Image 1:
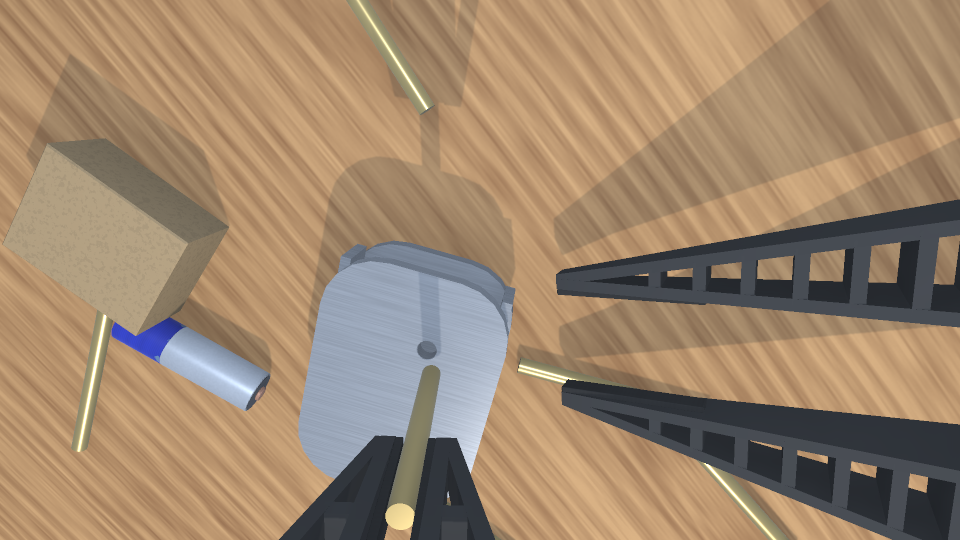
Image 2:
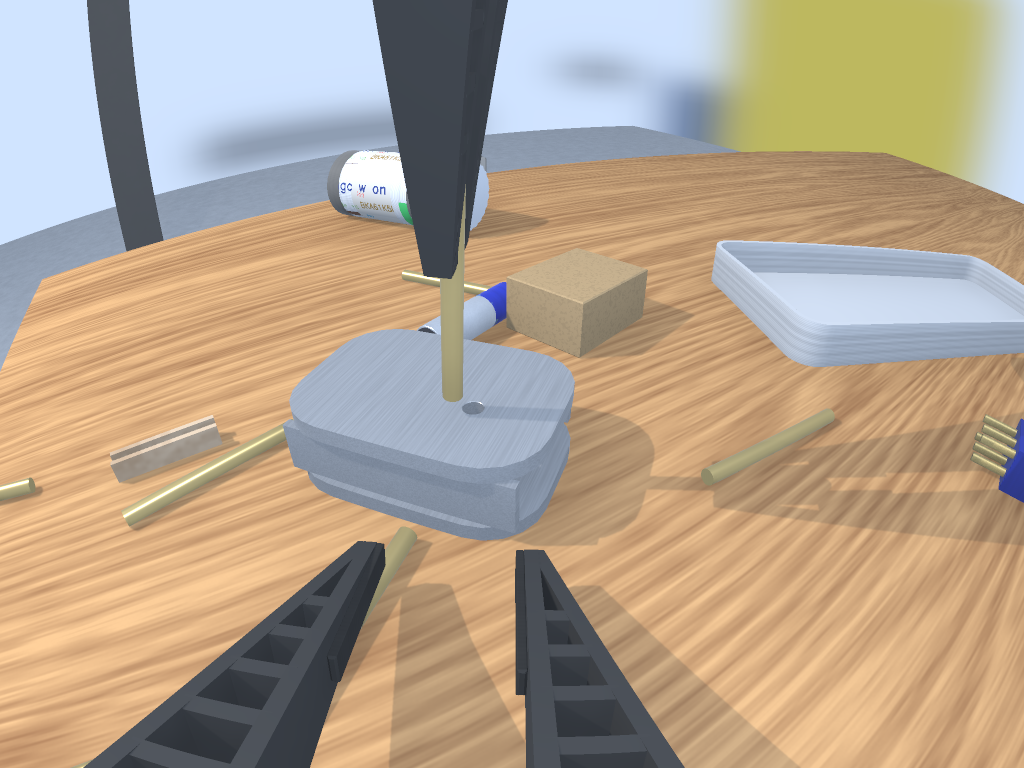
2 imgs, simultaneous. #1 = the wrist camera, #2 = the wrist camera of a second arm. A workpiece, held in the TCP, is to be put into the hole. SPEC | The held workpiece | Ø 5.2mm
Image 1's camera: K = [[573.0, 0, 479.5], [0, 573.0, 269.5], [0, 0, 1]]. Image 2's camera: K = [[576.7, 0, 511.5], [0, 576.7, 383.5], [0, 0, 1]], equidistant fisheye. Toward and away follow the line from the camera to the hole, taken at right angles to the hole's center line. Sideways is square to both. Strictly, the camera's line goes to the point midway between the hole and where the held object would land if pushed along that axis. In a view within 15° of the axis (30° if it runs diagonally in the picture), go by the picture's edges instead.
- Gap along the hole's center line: 5.1 mm
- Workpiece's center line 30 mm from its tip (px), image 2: (452, 290)
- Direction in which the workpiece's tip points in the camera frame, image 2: [-0.06, 0.77, 0.64]
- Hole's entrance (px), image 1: (426, 350)
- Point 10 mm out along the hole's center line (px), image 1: (419, 365)
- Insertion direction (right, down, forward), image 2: [0.00, 0.84, 0.55]
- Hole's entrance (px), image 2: (473, 407)
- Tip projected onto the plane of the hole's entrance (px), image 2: (453, 411)
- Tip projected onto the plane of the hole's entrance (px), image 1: (434, 365)
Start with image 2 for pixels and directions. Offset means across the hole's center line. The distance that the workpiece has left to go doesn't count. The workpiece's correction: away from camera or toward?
Away from the camera.
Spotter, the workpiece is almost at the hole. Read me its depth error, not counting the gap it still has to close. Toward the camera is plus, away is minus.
+1.3 mm
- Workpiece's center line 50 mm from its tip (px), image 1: (409, 476)
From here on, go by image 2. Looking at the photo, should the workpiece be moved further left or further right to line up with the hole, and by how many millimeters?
Further right, 5.0 mm
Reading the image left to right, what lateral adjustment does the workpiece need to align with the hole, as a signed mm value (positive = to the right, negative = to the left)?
+5.0 mm
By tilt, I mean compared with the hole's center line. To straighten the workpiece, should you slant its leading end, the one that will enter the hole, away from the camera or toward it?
toward
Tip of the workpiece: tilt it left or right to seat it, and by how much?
Right by 2°
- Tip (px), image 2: (452, 395)
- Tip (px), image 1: (431, 373)
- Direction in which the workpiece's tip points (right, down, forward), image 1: [0.00, -0.22, 0.98]
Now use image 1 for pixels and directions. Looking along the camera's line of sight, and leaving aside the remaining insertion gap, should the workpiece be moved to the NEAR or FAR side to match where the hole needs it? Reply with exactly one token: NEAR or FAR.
NEAR
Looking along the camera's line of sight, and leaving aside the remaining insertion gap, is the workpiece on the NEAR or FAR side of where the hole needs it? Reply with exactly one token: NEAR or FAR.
FAR
